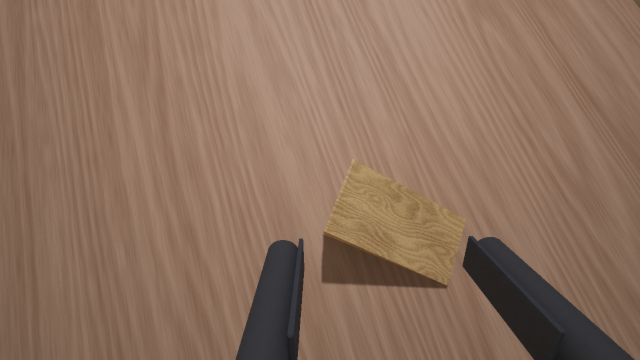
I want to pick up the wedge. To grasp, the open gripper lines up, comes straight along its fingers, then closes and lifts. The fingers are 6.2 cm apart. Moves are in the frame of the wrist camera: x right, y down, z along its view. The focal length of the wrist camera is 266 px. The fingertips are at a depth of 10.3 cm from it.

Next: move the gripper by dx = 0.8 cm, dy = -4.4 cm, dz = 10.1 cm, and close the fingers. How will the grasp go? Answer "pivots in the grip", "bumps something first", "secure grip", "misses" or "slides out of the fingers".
slides out of the fingers

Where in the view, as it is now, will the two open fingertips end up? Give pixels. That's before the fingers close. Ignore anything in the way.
[322, 159] and [403, 158]

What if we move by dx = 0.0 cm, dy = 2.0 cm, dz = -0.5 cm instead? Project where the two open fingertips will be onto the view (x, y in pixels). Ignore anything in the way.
[303, 311] and [472, 308]

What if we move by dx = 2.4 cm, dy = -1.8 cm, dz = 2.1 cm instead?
[358, 202] and [492, 200]

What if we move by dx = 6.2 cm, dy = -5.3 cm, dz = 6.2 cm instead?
[409, 140] and [510, 138]
